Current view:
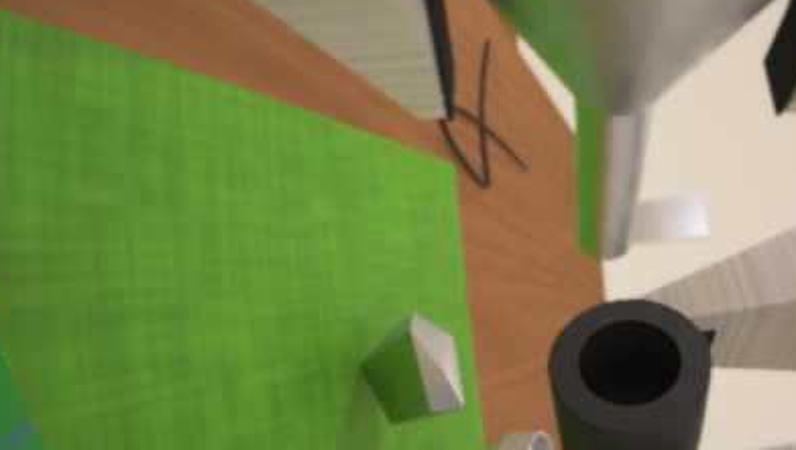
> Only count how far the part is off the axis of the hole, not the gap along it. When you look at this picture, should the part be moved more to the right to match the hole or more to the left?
right

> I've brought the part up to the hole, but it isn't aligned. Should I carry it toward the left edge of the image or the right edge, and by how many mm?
The right edge, 3 mm

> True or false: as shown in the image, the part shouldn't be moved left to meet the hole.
True

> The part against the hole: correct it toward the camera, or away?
toward the camera

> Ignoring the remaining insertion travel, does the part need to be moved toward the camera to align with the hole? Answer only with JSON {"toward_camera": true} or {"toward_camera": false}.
{"toward_camera": true}

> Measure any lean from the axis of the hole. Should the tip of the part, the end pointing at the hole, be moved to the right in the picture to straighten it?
Yes

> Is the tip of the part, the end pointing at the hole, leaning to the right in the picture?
No
